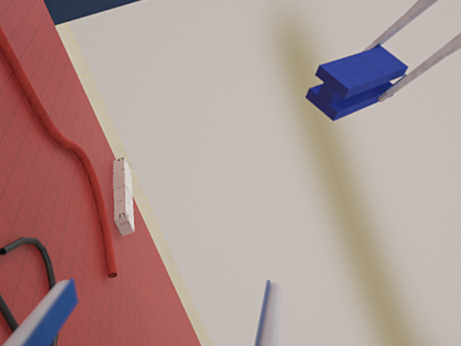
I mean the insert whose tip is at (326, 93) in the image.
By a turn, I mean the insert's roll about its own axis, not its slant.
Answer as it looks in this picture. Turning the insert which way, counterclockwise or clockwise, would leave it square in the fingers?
Clockwise
